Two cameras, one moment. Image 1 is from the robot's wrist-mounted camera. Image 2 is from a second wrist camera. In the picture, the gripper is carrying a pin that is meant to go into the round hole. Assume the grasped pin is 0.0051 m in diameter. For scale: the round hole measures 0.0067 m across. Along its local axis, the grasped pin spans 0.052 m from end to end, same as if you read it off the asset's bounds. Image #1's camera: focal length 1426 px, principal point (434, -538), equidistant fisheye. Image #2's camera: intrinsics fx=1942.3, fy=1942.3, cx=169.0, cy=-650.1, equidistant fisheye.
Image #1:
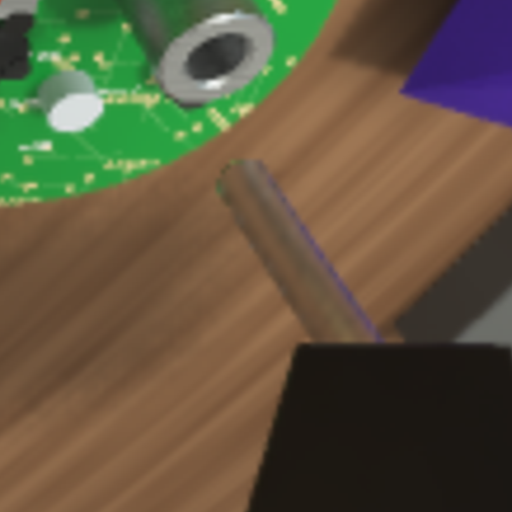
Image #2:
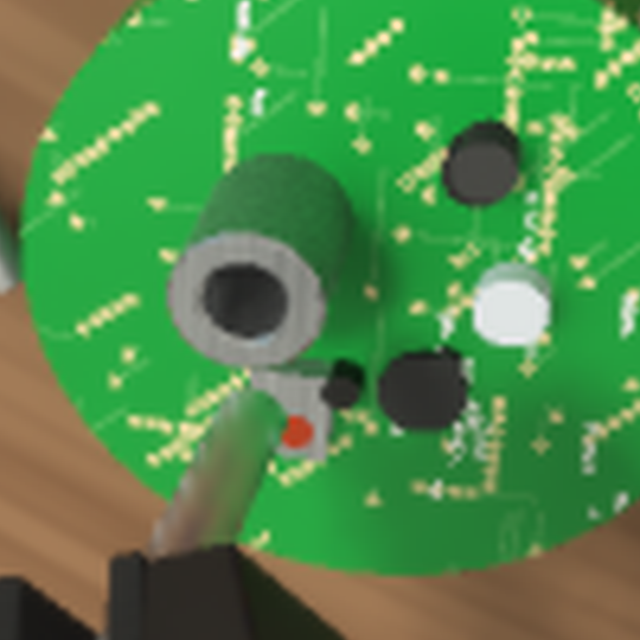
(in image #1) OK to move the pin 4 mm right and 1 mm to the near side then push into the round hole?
Yes. It's already straight, so go ahead.
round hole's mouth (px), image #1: (218, 61)
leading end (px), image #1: (237, 173)
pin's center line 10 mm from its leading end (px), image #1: (287, 251)
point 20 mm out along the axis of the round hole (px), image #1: (312, 215)
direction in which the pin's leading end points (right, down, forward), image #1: [-0.52, -0.37, 0.77]
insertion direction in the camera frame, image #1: [-0.50, -0.41, 0.76]
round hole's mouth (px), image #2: (244, 305)
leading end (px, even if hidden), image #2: (254, 413)
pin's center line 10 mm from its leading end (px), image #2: (219, 485)
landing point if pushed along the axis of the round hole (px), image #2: (283, 336)
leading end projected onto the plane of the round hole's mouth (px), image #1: (187, 85)

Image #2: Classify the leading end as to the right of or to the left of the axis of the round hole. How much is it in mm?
right, 4 mm

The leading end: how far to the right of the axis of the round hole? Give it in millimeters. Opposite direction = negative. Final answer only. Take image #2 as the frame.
4

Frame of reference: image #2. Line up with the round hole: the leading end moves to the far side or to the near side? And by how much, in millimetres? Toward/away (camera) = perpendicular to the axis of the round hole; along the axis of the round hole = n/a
near side, 1 mm

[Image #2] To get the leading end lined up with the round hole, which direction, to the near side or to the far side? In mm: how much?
near side, 1 mm
